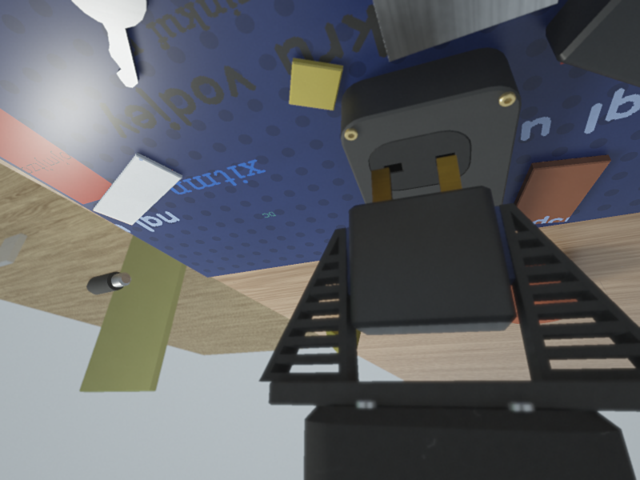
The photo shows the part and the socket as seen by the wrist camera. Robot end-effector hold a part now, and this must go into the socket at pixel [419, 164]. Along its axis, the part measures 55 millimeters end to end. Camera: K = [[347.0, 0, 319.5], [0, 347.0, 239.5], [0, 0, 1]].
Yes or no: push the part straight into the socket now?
No. Tilt the part's tail end 6.6 deg closer to the camera, pivoting on its tip. Shift the part 2.4 mm right and 25.0 mm farther from the camera. Then slide it straight in.
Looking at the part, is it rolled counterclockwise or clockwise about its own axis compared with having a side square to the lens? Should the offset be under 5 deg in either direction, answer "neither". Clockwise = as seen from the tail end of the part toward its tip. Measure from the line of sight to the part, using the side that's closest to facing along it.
neither
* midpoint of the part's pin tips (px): (412, 165)
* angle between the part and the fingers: 0.7 deg
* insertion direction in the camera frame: [0.04, -0.87, 0.48]
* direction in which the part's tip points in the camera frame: [0.01, -0.92, 0.38]
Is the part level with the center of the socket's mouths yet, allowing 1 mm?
no
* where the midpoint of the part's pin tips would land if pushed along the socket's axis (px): (407, 121)
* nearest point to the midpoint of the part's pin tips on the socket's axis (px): (424, 204)
